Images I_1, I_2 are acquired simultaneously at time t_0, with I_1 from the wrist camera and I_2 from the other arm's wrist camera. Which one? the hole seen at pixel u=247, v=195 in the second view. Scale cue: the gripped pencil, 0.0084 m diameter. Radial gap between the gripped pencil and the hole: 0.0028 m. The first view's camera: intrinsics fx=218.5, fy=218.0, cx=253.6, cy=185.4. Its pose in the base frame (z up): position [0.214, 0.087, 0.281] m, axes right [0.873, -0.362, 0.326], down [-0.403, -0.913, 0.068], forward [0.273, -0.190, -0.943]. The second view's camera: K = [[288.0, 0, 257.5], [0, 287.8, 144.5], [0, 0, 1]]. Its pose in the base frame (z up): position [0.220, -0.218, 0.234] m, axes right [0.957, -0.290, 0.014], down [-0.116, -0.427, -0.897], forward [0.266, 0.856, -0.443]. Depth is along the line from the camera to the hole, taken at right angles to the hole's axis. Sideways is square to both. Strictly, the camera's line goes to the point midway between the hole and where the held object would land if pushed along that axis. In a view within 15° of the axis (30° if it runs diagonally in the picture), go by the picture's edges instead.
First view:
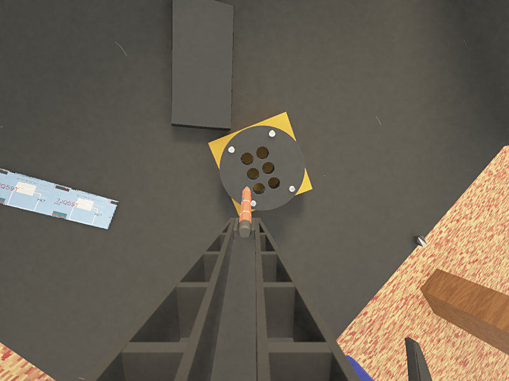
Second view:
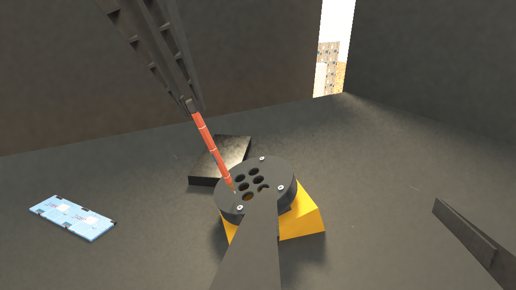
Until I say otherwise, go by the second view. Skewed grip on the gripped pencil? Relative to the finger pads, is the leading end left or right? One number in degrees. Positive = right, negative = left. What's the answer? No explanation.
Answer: -1
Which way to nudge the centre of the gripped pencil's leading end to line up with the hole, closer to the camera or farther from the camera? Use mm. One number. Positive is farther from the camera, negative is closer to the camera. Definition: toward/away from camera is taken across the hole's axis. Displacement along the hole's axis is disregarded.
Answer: -8.6
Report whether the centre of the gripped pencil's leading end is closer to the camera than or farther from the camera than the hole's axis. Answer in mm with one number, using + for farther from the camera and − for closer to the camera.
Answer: 8.6
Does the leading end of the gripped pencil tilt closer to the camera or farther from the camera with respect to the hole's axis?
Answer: farther
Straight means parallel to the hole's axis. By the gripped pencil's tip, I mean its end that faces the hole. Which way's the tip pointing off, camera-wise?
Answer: Away from the camera.
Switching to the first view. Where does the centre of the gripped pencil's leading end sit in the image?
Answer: [247, 186]
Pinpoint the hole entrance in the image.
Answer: [258, 189]
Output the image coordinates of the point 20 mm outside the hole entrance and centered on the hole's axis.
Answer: [259, 193]
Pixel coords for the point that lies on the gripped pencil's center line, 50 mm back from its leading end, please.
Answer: [246, 199]
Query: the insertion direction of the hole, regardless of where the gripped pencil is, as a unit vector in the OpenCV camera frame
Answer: [0.00, -0.20, 0.98]
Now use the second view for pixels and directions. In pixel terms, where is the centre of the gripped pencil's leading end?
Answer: [235, 193]
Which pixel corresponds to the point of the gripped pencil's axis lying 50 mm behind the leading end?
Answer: [218, 159]
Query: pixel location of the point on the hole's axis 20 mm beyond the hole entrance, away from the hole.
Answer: [241, 182]
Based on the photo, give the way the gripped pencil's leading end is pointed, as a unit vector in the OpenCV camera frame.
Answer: [0.30, 0.79, 0.53]
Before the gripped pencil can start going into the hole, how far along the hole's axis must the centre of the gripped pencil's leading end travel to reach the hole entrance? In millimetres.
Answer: 4.4 mm
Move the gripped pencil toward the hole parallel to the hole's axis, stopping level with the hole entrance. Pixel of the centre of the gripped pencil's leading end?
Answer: [236, 196]
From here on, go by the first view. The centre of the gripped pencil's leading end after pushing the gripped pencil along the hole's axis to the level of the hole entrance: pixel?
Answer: [247, 186]
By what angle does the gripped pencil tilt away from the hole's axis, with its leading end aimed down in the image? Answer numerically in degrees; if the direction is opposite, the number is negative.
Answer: -1
